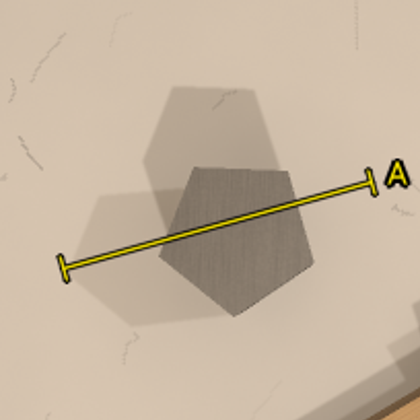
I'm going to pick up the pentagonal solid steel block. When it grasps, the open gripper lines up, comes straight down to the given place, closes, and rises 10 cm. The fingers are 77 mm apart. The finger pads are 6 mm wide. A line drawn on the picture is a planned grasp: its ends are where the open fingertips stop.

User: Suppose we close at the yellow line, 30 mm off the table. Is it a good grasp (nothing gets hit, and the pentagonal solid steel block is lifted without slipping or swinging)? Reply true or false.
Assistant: true
